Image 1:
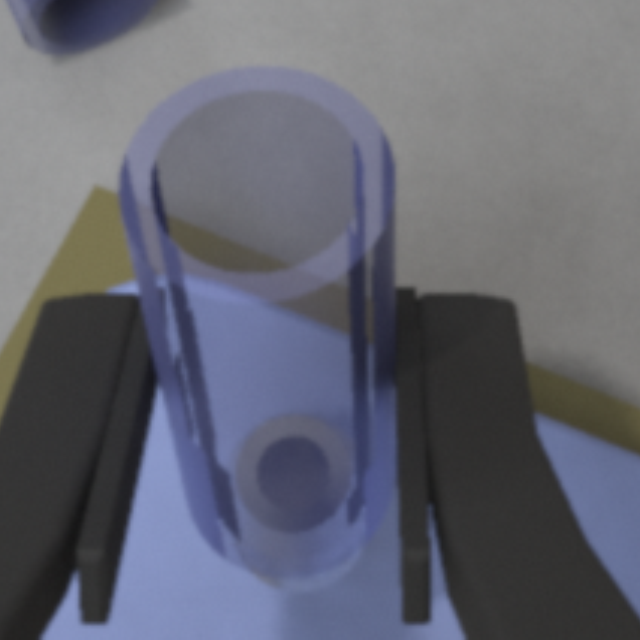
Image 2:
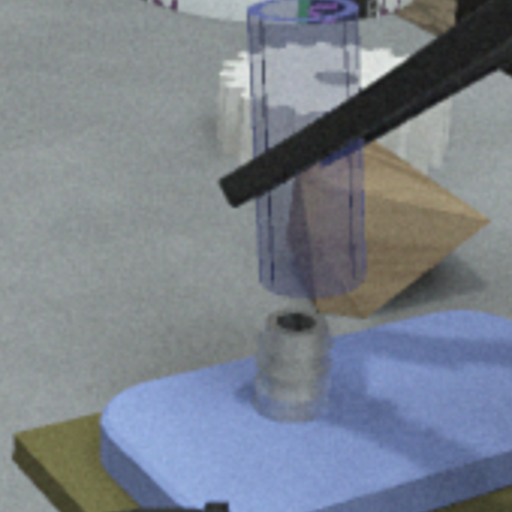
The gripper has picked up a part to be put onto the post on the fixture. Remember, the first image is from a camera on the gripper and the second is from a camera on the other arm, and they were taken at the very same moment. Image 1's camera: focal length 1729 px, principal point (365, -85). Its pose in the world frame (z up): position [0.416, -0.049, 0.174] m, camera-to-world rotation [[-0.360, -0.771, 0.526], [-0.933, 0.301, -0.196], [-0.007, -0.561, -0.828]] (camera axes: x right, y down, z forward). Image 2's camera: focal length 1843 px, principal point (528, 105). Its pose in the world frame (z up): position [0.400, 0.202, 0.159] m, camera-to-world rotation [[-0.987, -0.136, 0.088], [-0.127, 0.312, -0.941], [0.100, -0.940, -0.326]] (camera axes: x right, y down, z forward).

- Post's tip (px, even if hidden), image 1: (293, 472)
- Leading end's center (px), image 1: (289, 474)
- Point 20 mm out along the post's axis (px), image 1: (282, 393)
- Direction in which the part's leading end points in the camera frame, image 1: [0.01, 0.65, 0.76]
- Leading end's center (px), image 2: (313, 279)
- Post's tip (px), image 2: (296, 321)
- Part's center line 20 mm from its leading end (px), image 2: (308, 157)
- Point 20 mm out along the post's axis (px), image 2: (304, 205)
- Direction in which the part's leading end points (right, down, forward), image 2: [0.00, 0.96, 0.28]
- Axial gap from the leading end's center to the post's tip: 8.2 mm
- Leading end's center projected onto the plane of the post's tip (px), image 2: (309, 326)
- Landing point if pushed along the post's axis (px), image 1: (293, 503)

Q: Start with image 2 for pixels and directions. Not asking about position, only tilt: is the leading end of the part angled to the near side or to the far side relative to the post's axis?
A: Near side

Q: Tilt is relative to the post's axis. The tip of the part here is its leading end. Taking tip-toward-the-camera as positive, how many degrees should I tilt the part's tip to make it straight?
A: -3.4 degrees

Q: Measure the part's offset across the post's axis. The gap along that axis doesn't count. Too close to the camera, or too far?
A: Too close.

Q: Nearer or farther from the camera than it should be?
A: nearer

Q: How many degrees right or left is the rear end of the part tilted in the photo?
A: 5.7° left.
